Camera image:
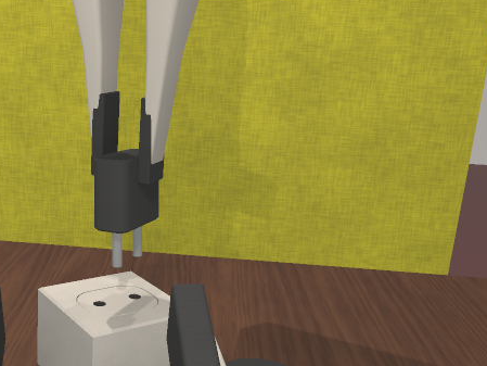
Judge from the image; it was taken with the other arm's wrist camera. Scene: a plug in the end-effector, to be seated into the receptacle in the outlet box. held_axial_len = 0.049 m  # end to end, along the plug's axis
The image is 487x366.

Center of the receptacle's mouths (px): [117, 300]
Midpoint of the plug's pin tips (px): [127, 261]
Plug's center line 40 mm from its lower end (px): [127, 175]
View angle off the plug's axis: 72.7°
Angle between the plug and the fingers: 4.2°
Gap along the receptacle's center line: 19.1 mm
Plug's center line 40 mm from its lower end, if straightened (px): [131, 176]
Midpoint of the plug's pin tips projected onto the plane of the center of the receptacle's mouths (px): [125, 299]

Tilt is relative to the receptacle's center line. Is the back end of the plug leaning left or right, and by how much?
Left, 2.3°

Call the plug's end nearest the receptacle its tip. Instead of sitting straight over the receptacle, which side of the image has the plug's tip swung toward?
Right

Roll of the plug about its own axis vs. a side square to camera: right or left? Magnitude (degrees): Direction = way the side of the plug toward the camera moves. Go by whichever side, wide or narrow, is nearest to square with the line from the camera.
Left, 28.7°

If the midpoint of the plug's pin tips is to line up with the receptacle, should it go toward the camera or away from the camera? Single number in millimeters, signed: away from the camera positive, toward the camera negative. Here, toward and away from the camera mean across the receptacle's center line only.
-0.6

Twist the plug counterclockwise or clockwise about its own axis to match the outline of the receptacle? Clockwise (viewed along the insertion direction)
Clockwise
